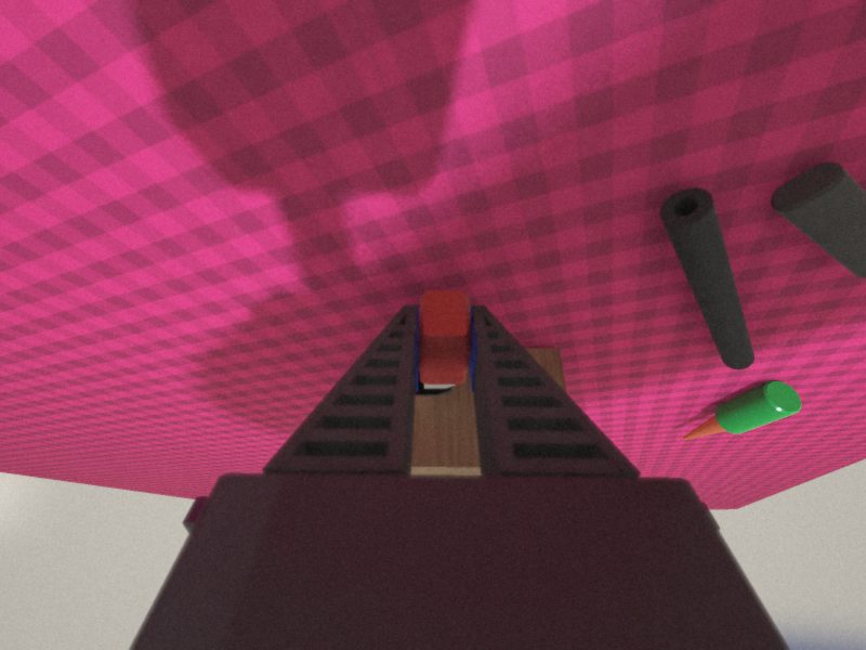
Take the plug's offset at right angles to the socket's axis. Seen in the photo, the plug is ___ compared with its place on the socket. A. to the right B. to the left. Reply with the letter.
A
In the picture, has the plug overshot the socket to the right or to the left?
It has overshot to the right.
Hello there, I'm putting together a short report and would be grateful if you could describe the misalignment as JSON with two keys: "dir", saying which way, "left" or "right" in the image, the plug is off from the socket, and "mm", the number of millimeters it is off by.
{"dir": "right", "mm": 3.8}
